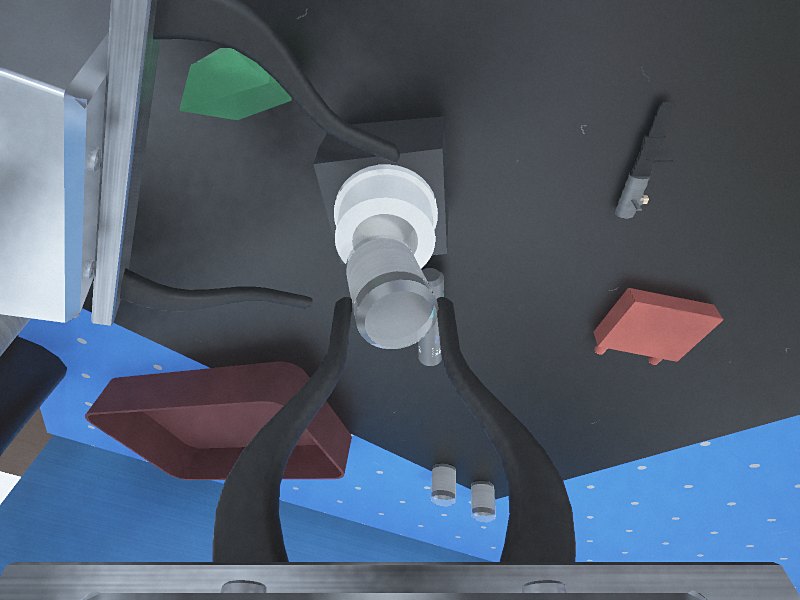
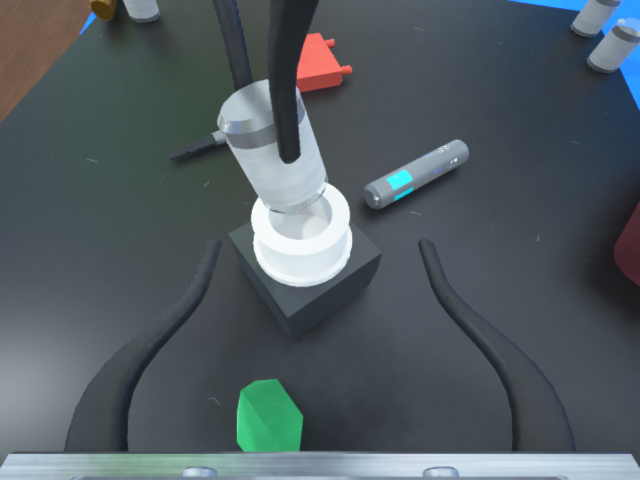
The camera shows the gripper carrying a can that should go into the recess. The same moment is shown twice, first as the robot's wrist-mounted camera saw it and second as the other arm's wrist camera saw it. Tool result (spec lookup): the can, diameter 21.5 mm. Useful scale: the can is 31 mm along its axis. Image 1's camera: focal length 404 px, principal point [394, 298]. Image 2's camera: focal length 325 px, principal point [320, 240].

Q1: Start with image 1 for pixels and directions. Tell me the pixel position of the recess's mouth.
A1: [385, 242]
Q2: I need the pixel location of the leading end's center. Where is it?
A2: [379, 263]
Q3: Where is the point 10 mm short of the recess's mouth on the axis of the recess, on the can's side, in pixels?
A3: [384, 260]
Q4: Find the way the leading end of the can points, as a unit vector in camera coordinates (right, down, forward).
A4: [-0.19, -0.53, 0.83]
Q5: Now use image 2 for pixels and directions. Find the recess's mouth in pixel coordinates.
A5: [300, 213]
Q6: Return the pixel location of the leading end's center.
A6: [296, 191]
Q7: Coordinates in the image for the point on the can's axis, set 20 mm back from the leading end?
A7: [271, 137]
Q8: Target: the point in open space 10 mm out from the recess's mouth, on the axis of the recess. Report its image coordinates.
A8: [298, 193]
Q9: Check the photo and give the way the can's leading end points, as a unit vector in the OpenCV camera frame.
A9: [0.26, 0.60, 0.76]
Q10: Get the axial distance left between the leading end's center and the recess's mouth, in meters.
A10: 0.0135
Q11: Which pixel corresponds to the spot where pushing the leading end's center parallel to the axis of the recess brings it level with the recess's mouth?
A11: [298, 218]
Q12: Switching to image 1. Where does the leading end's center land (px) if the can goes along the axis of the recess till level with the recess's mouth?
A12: [380, 238]
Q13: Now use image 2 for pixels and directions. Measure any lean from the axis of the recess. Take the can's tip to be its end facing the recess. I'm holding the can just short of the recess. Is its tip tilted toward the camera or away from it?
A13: Toward the camera.
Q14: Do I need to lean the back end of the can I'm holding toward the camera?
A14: Yes.
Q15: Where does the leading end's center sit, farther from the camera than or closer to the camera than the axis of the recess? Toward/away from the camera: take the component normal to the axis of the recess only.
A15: closer
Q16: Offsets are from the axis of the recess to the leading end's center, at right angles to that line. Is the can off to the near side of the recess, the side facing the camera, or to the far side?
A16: near
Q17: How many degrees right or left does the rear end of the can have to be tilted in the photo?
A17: 14° right.
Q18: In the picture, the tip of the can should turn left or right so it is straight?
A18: left
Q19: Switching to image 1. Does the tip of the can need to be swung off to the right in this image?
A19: Yes.
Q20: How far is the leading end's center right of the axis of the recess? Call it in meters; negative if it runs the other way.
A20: -0.0017
